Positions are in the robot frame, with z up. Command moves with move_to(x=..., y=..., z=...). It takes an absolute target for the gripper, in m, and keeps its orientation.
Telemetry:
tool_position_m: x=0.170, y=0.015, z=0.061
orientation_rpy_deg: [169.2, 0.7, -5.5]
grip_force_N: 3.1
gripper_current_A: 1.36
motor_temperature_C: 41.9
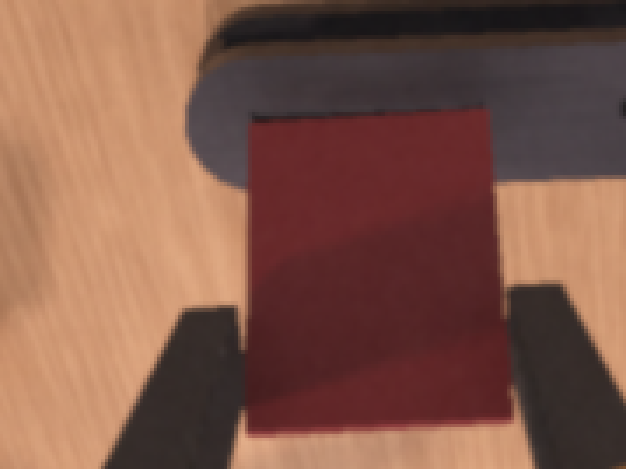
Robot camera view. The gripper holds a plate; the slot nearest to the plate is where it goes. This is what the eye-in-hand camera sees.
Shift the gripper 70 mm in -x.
move_to(x=0.100, y=0.015, z=0.061)
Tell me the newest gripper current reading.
1.36 A
